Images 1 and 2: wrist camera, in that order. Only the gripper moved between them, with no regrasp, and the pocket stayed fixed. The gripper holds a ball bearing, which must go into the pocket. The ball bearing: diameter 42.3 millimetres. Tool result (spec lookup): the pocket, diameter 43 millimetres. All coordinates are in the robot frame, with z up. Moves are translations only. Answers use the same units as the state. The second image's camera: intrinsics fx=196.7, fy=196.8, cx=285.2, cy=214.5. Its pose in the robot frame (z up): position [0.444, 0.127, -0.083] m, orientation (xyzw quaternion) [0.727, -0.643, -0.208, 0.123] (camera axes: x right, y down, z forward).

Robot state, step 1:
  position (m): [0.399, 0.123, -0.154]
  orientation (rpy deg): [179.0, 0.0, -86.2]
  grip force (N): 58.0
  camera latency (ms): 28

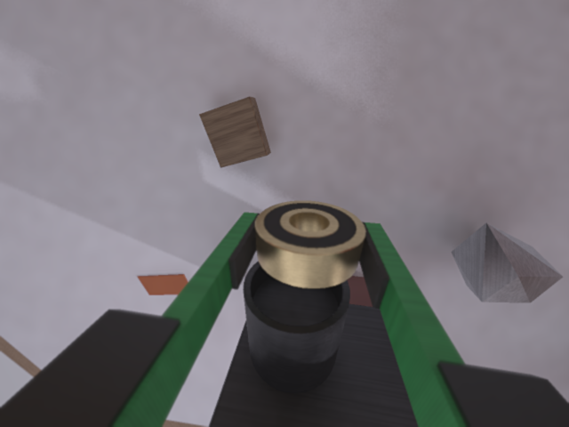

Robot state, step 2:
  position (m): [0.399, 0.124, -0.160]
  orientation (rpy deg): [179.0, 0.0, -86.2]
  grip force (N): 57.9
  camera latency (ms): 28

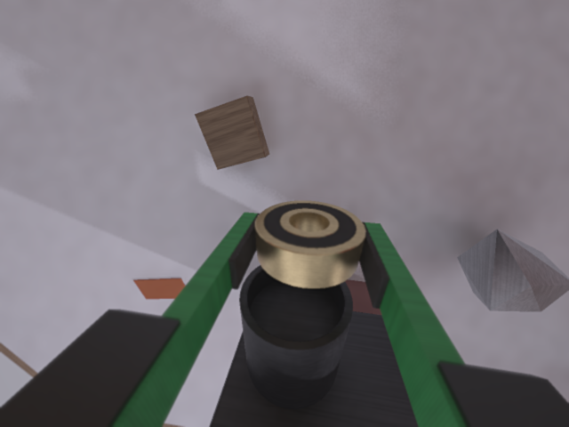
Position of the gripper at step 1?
[0.399, 0.123, -0.154]
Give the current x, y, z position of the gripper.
[0.399, 0.124, -0.160]
